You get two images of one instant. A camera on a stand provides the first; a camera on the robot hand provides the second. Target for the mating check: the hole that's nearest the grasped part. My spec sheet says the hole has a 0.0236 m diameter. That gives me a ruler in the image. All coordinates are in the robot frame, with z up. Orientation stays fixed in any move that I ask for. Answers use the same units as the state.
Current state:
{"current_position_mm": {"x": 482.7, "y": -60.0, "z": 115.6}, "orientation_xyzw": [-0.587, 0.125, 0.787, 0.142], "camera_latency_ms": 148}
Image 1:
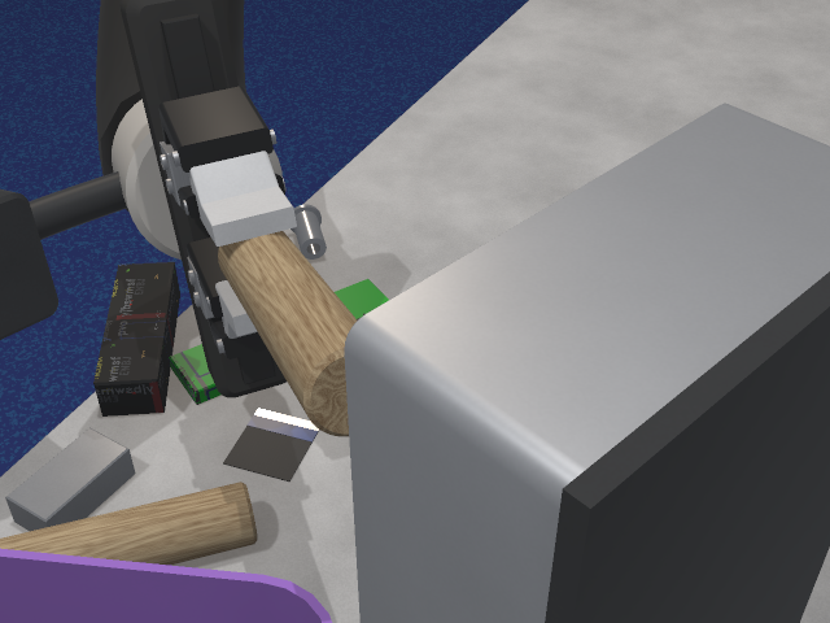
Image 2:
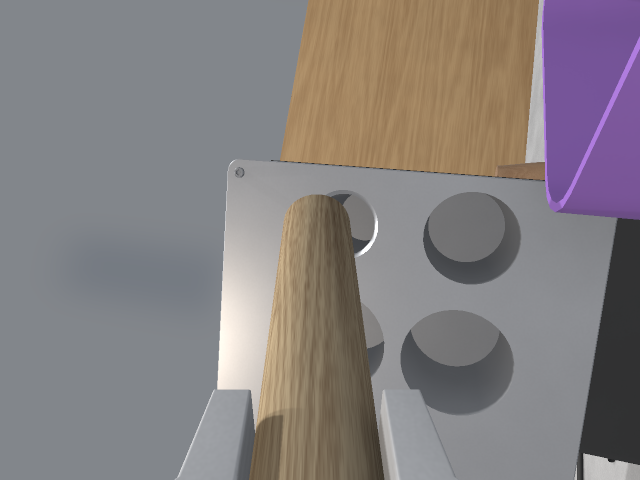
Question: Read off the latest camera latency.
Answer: 148 ms
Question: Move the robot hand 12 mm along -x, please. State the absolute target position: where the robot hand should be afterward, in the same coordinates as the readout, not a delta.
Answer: {"x": 470.7, "y": -60.0, "z": 115.6}
